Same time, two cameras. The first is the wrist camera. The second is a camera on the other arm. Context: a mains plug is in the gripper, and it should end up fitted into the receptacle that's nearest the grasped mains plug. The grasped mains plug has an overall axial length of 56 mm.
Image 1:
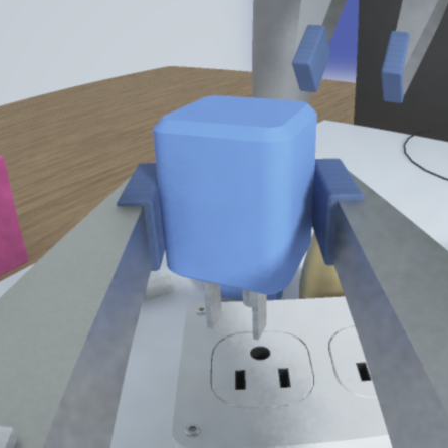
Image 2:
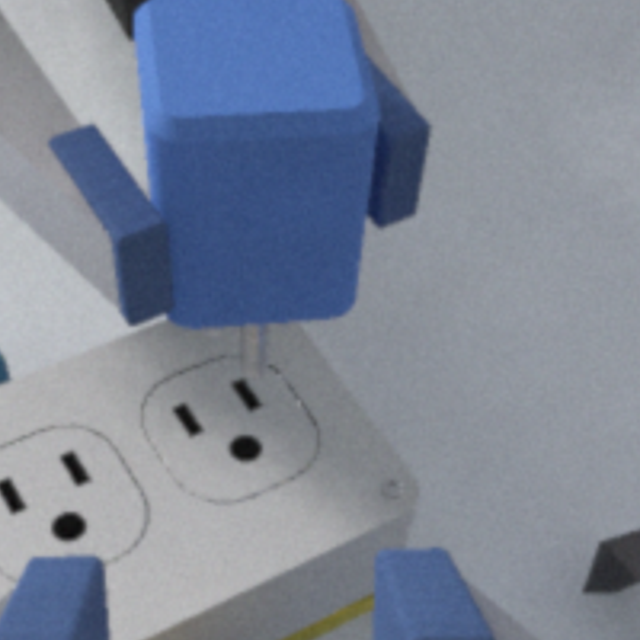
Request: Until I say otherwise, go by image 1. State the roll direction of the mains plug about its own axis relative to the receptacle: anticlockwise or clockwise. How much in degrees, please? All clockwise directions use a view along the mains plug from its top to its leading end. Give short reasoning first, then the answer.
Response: Across its leading end, its midline runs from [219, 310] to [269, 321]
Matched to the receptacle, that would run from [217, 316] to [270, 315]
So it's rolled about 22° clockwise
So: 22° clockwise
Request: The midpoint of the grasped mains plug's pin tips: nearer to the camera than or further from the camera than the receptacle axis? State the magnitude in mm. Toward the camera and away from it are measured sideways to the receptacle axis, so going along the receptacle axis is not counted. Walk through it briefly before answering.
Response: Image 1: leading end at [244, 316], receptacle at [261, 366]
Image 2: leading end at [251, 343], receptacle at [230, 426]
Let g be the gap along the axis, d the offset away from image 1's camera, and s the offset to the right in image 1
s ≈ -4.6 mm
In image 1 it looks 13.7 mm out along the axis: 0.7 g + 0.71 d + 0.02 s = 13.7
In image 2 it looks 14.2 mm out along the axis: 0.61 g - 0.71 d - 0.36 s = 14.2
Solving: g = 20.1 mm, d = -0.4 mm
So: 0.4 mm nearer
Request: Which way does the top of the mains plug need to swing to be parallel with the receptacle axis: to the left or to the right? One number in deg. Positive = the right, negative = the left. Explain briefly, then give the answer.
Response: Leading end at [244, 316]
50 mm back along its center line: [239, 134]
If it were straight, that would be at [238, 134]
The difference has a component of 0.2 px to the right
At about 4.56 px/mm, that's 0.2 / 4.56 = 0.0 mm
Its top leans asin(0.0 / 50) = 0° that way
So: 0
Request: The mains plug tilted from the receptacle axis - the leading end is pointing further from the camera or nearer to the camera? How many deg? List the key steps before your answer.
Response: If it were straight, the mains plug would be seen about 51° from end-on
It's seen about 51° from end-on
Its top leans 51 - 51 = 0°
So: 0°
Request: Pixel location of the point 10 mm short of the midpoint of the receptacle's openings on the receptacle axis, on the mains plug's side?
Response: [261, 342]
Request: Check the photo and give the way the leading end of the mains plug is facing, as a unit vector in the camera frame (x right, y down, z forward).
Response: [0.00, 0.91, 0.40]
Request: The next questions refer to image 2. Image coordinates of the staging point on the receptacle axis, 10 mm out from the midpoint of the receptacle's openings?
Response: [229, 392]
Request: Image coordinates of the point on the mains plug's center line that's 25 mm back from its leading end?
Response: [252, 232]
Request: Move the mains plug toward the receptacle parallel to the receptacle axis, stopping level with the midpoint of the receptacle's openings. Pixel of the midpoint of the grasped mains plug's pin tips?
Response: [250, 415]
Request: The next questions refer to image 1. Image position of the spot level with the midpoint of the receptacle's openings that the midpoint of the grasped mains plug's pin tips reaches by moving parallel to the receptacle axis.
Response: [246, 367]
